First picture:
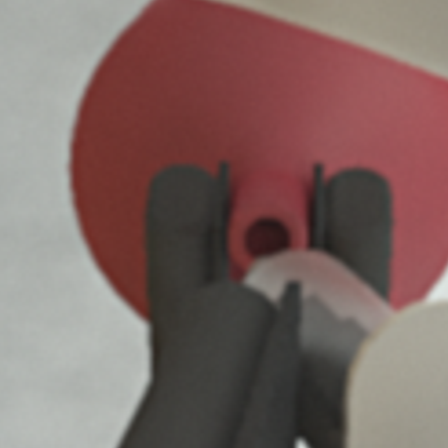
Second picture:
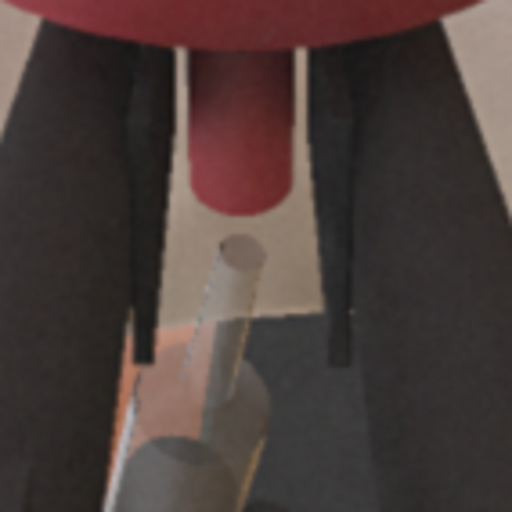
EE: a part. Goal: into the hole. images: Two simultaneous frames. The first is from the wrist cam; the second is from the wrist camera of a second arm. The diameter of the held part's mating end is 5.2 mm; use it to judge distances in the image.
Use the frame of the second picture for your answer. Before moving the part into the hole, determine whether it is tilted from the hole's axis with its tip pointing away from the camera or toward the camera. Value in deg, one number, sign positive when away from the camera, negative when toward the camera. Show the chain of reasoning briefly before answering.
Tip at (242, 252)
30 mm back along its center line: (191, 441)
If it were straight, that would be at (242, 463)
The difference has a component of 18.2 px away from the camera
At about 8.65 px/mm, that's 18.2 / 8.65 = 2.1 mm
Its rear end leans asin(2.1 / 30) = 4° that way, so its tip points toward the camera
So: -4

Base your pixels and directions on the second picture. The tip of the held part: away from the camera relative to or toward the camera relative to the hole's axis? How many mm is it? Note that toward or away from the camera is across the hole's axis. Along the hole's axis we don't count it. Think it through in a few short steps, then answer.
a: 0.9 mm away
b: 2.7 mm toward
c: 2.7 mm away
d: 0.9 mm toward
The second picture: tip at (242, 252), hole at (241, 181)
The first picture: tip at (265, 275), hole at (267, 240)
Let g be the gap along the axis, d the offset away from the second picture's camera, and s the offset to the right in the second picture
s ≈ 0.1 mm
In the second picture it looks 6.3 mm out along the axis: 0.7 g - 0.71 d = 6.3
In the first picture it looks 4.1 mm out along the axis: 0.23 g - 0.97 d + 0.06 s = 4.1
Solving: g = 6.2 mm, d = -2.7 mm
So: b

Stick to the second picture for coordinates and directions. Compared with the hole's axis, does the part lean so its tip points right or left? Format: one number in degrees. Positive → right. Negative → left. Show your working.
Tip at (242, 252)
30 mm back along its center line: (191, 441)
If it were straight, that would be at (242, 463)
The difference has a component of 51.7 px left
At about 10.02 px/mm, that's 51.7 / 10.02 = 5.2 mm
Its rear end leans asin(5.2 / 30) = 10° that way, so its tip points right
So: 10

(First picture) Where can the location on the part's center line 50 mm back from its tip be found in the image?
(351, 376)

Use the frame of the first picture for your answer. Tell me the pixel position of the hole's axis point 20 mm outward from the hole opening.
(264, 282)

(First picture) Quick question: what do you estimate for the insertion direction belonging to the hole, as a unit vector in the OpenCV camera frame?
[-0.03, -0.20, 0.98]

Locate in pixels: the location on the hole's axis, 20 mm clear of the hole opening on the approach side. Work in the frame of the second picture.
(241, 331)

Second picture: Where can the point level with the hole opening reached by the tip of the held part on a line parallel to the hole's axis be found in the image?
(242, 203)

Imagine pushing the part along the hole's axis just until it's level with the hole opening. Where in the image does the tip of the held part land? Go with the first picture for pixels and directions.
(266, 262)
